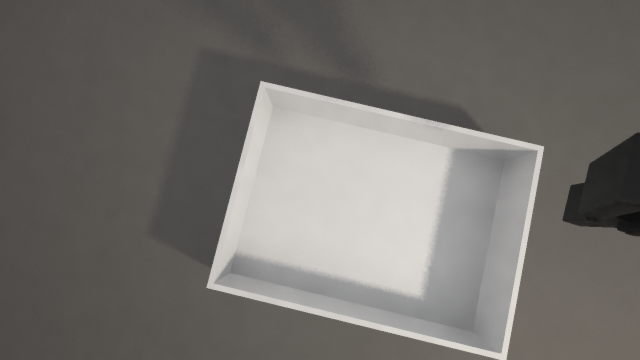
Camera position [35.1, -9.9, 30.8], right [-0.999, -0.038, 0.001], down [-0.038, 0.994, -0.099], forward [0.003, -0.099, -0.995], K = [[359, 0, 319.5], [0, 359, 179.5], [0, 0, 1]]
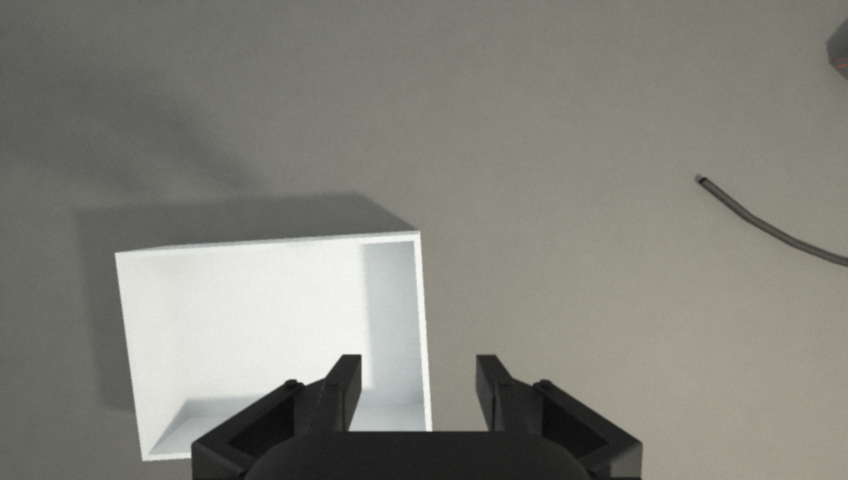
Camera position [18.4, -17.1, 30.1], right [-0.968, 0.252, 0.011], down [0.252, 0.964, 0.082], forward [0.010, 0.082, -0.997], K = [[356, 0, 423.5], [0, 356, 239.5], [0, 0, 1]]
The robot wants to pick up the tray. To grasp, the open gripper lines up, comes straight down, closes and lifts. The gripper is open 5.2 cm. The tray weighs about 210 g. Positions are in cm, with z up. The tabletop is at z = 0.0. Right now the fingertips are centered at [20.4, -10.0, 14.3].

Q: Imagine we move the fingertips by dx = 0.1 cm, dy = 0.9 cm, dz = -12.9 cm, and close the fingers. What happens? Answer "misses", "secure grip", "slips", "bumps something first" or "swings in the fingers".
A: secure grip

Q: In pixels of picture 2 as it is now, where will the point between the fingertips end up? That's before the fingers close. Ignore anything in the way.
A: [420, 311]

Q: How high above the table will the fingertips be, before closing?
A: 1.4 cm

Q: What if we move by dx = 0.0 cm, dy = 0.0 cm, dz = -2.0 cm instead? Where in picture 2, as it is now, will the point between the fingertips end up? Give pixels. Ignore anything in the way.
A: [419, 354]

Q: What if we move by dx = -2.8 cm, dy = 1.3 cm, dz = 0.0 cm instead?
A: [484, 383]

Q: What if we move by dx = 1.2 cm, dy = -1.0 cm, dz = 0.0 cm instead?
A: [387, 359]

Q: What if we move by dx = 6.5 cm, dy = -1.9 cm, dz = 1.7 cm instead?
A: [251, 388]

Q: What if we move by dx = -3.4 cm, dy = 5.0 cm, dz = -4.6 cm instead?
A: [495, 402]

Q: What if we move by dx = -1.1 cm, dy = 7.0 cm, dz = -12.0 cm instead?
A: [454, 383]

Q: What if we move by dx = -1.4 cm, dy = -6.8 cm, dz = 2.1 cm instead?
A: [409, 223]

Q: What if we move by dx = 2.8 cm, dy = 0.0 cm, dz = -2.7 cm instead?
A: [367, 363]
